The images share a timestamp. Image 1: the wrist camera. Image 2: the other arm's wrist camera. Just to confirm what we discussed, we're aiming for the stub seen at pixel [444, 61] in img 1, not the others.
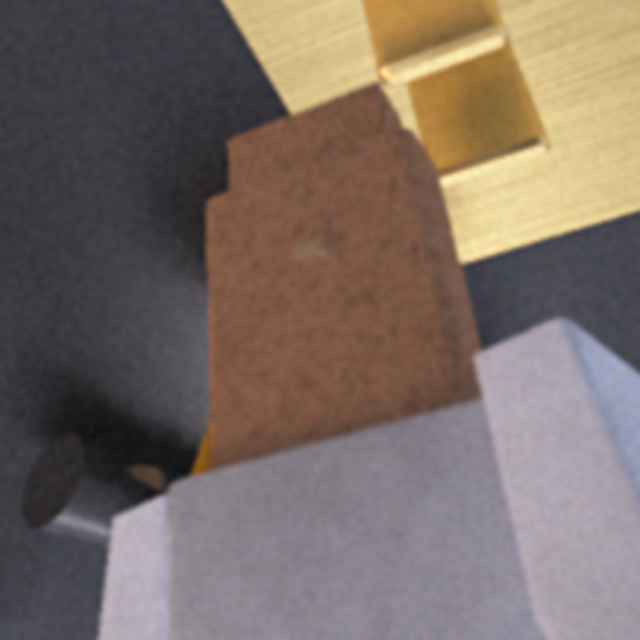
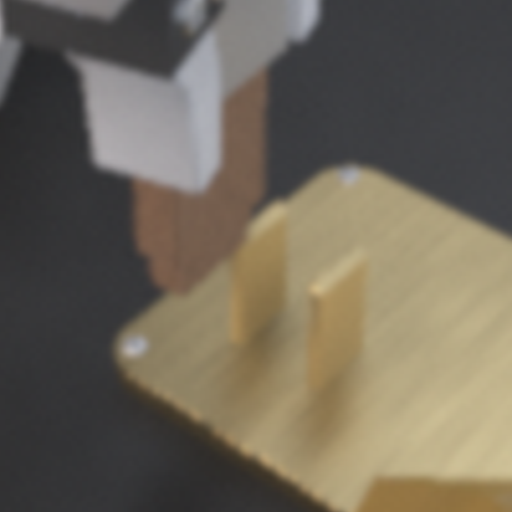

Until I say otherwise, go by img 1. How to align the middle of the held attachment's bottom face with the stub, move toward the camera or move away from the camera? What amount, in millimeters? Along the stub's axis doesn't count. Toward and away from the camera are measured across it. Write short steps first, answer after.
Img 1: leading end at (313, 128), stub at (444, 61)
Img 2: leading end at (201, 260), stub at (258, 222)
Let g be the gap along the axis, d the offset away from img 1's camera, and s the offset to the right in img 1
s ≈ -16.3 mm
In img 1 it looks 3.3 mm out along the axis: 0.65 g + 0.75 d + 0.08 s = 3.3
In img 2 it looks -6.8 mm out along the axis: 0.76 g - 0.51 d + 0.41 s = -6.8
Solving: g = 2.5 mm, d = 4.0 mm
Final answer: toward, 4.0 mm
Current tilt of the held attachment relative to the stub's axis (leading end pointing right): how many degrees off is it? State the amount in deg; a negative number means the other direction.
1
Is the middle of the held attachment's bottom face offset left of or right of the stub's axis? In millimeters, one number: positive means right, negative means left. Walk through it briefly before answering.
Leading end at (313, 128), stub at (444, 61)
Gap along the axis ≈ 2.5 mm
Pushed straight on, it lands at (311, 114)
Its miss has a component of 140.8 px left
Scale that way ≈ 8.66 px/mm
Offset = 140.8 / 8.66 = 16.3 mm
Final answer: -16.3
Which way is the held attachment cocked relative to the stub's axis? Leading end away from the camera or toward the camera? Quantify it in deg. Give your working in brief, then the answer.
Leading end at (313, 128)
50 mm back along its center line: (367, 566)
If it were straight, that would be at (370, 553)
The difference has a component of 14.0 px away from the camera
At about 5.82 px/mm, that's 14.0 / 5.82 = 2.4 mm
Its back end leans asin(2.4 / 50) = 3° that way, so its leading end points toward the camera
Final answer: toward, 3°
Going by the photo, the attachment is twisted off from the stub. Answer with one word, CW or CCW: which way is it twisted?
CCW
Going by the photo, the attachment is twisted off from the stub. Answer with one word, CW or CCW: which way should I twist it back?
CW
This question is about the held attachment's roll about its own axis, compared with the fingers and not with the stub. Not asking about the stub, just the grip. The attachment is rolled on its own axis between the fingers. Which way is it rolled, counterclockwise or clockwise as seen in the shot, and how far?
Clockwise, 14°
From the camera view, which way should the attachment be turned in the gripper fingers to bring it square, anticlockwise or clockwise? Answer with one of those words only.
anticlockwise
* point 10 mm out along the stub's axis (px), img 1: (462, 119)
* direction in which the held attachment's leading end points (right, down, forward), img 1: [0.00, -0.68, 0.73]
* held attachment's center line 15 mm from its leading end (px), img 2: (200, 198)
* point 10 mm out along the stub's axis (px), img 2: (258, 180)
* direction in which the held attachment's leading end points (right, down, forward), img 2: [0.03, 0.73, 0.68]
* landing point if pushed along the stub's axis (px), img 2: (201, 270)
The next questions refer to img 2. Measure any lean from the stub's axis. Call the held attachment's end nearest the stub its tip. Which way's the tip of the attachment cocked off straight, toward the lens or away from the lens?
Away
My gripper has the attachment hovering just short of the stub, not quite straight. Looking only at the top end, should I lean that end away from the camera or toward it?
Away from the camera.
